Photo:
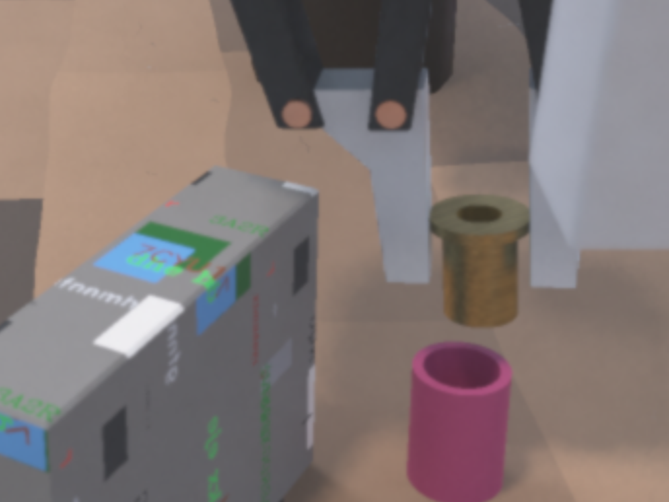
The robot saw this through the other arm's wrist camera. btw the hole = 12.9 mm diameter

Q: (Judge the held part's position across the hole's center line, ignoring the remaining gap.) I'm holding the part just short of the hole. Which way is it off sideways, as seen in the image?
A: Right.
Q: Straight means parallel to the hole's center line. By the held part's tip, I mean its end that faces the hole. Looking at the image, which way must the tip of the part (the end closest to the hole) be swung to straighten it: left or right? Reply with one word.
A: left
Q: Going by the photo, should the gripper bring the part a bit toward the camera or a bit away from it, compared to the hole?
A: A bit toward the camera, 6.2 mm.
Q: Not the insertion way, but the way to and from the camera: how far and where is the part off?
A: 6.2 mm too far from the camera
